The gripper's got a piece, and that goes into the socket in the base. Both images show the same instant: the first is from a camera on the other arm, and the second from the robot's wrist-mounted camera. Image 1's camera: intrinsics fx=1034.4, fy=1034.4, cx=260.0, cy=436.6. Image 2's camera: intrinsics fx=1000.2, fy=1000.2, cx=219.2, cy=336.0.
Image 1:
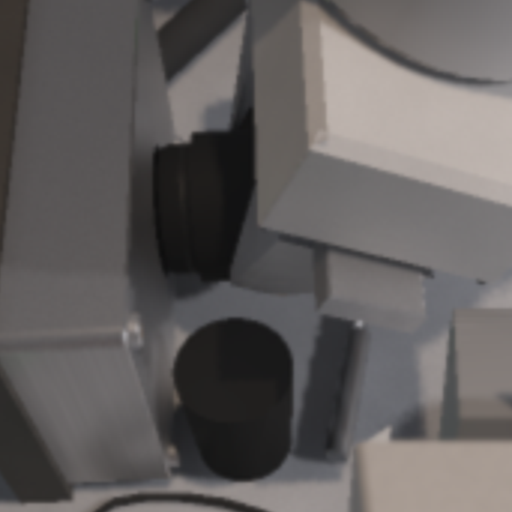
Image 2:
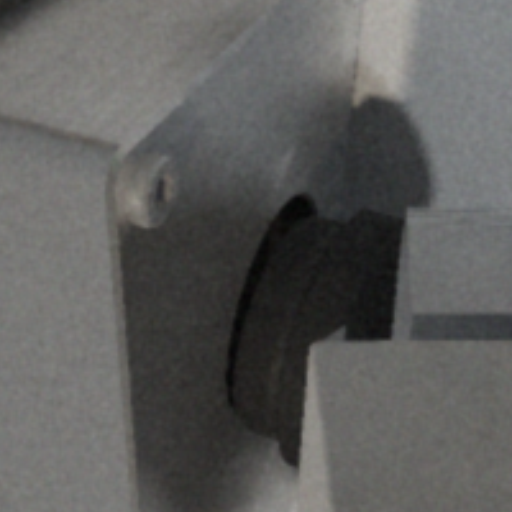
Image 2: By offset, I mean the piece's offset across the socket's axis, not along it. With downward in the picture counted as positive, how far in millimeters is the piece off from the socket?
+2.1 mm
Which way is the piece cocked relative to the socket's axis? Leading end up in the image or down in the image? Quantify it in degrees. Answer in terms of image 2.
0°
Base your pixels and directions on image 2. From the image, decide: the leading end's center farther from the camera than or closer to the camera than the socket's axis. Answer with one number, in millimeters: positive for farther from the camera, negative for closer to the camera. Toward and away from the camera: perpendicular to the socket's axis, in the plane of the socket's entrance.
-0.7
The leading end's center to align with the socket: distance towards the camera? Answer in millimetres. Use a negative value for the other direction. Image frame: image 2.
-0.7
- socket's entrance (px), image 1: (162, 212)
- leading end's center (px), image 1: (167, 210)
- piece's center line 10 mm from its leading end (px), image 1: (207, 208)
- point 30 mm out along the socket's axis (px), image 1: (283, 205)
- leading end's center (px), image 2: (279, 322)
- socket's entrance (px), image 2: (275, 305)
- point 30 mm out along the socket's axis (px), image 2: (487, 369)
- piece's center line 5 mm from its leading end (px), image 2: (312, 332)
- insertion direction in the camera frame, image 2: [-0.90, -0.29, 0.33]
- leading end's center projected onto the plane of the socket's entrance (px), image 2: (269, 319)
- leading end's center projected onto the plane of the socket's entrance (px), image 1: (161, 210)
